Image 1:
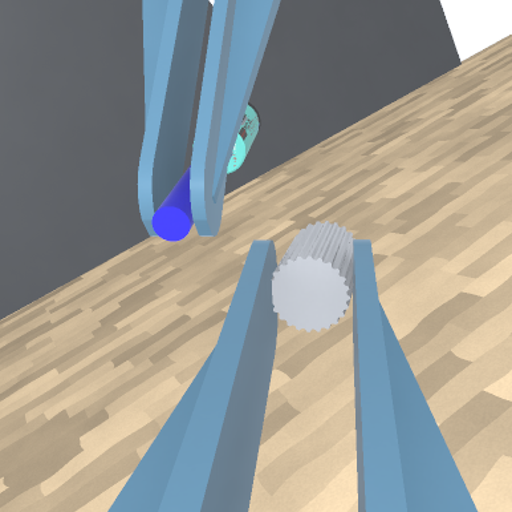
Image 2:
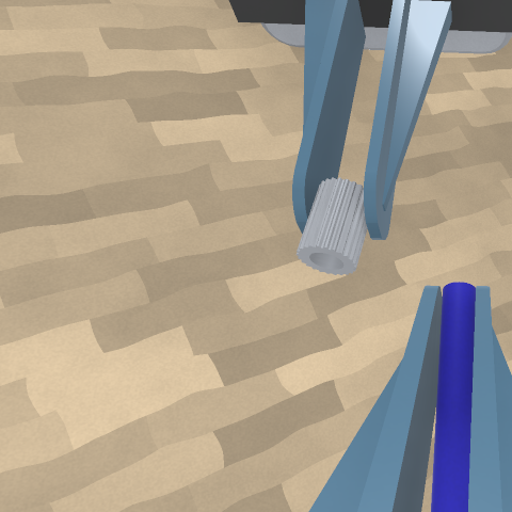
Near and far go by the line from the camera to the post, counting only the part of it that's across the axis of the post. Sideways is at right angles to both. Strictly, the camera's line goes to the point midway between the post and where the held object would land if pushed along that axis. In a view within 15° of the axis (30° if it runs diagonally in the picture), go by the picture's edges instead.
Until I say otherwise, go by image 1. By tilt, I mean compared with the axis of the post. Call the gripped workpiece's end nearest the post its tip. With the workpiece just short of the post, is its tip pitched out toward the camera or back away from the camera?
Back away from the camera
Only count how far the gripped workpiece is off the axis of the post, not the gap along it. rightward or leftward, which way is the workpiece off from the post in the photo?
rightward
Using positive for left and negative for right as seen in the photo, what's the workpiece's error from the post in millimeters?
-33.8 mm
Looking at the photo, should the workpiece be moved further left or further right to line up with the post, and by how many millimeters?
Further left, 33.8 mm
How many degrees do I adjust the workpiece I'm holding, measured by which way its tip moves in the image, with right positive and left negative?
-8°
